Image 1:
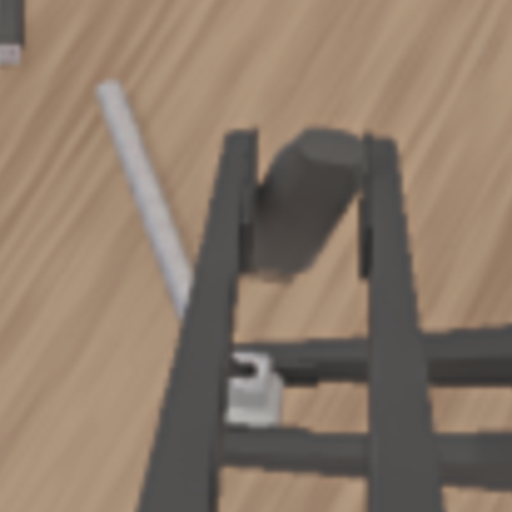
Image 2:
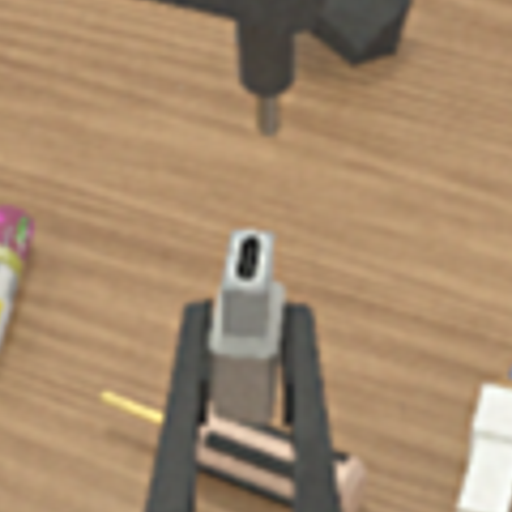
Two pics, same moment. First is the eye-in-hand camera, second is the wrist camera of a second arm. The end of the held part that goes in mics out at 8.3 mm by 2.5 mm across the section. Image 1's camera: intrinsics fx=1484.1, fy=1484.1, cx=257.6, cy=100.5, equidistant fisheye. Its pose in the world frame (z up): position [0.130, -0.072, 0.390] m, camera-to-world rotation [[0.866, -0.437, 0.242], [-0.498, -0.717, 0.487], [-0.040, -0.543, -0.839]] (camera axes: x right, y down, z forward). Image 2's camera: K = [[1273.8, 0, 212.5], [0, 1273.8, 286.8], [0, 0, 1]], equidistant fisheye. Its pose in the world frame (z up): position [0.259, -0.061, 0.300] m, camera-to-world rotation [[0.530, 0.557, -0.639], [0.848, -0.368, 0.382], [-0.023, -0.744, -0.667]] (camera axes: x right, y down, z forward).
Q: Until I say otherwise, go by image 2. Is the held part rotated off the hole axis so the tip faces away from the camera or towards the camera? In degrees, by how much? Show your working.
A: If it were straight, the held part would be seen about 56° from end-on
It's seen about 41° from end-on
Its back end leans 56 - 41 = 15° towards the camera, so its tip points away from the camera
Answer: 15° away
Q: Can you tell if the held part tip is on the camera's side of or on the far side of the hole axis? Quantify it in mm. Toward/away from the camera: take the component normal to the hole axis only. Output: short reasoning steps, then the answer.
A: Image 2: tip at (268, 108), hole at (248, 258)
Image 1: tip at (262, 273), hole at (227, 367)
Let g be the gap along the axis, d the offset away from image 2's camera, and s the offset to the right in image 2
s ≈ 2.0 mm
In image 2 it looks 15.9 mm out along the axis: 0.76 g + 0.65 d - 0.01 s = 15.9
In image 1 it looks 5.9 mm across the axis (right is positive): -0.98 d + 0.21 s = 5.9
Solving: g = 25.7 mm, d = -5.6 mm
Answer: 5.6 mm to the camera's side
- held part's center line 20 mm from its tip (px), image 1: (300, 203)
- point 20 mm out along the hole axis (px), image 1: (219, 305)
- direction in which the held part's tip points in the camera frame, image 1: [-0.21, 0.49, 0.84]
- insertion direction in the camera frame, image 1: [0.04, 0.55, 0.83]
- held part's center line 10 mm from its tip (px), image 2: (266, 42)
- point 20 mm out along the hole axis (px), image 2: (249, 123)
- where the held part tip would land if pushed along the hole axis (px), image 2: (264, 289)
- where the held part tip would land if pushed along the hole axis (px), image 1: (268, 356)
